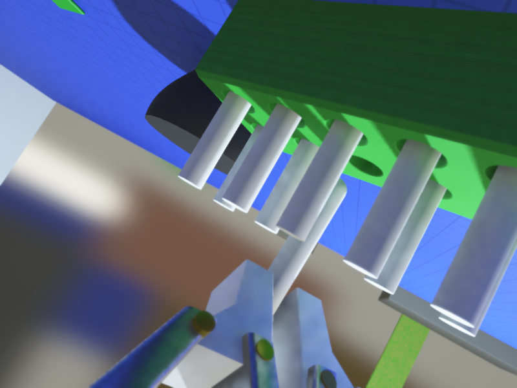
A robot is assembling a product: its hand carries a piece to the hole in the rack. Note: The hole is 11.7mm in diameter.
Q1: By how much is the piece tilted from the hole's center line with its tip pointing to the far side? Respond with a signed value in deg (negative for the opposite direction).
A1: 1

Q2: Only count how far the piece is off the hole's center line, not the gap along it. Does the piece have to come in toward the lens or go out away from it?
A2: in

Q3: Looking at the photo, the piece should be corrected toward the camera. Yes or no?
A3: Yes

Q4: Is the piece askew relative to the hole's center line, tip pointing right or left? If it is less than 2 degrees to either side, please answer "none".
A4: Right

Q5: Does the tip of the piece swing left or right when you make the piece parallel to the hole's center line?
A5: Left

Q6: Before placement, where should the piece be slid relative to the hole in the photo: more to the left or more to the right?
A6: It should be slid more to the right.

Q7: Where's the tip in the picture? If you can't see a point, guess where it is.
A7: [339, 178]

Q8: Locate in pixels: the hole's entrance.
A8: [363, 166]

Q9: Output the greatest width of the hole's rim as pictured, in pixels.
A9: 40 px

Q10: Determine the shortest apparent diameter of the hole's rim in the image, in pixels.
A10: 12 px

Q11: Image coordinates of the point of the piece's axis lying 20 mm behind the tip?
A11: [305, 234]

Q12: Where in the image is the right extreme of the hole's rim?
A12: [382, 175]

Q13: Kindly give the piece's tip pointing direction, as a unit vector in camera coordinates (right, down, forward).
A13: [0.54, -0.83, 0.14]

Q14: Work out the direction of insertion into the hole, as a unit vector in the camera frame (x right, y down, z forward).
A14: [0.49, -0.86, 0.13]

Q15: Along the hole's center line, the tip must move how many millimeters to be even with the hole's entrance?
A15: 6 mm

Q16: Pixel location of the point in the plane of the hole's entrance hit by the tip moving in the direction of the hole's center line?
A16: [349, 161]

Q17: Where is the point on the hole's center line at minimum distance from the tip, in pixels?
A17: [354, 183]

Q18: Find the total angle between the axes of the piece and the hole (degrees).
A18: 3 degrees
